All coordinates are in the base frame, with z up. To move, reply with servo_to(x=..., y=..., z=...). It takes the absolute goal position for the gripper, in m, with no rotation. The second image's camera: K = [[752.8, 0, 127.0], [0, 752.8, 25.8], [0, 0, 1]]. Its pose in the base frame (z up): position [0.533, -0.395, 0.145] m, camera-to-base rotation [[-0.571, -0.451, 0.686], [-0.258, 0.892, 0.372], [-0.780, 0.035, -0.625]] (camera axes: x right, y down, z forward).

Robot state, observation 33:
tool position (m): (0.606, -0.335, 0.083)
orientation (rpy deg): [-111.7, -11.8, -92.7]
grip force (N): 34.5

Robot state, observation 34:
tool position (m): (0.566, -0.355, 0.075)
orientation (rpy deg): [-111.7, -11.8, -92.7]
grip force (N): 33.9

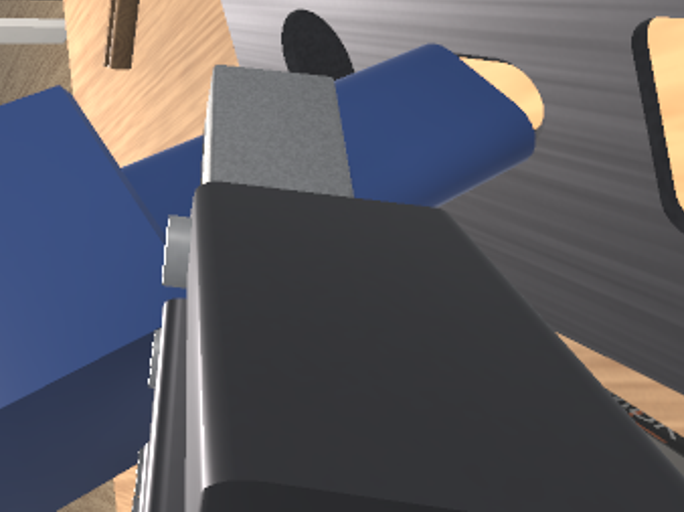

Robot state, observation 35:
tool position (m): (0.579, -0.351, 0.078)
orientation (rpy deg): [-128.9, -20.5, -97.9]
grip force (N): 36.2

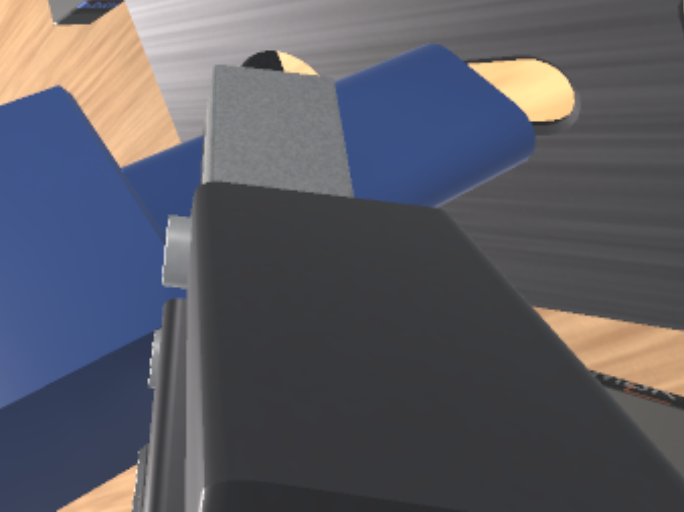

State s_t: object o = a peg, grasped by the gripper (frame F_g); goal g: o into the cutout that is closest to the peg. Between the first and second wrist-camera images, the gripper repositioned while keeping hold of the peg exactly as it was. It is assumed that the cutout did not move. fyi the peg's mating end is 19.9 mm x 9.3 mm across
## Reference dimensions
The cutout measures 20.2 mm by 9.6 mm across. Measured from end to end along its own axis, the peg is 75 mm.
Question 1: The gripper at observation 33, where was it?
(0.606, -0.335, 0.083)
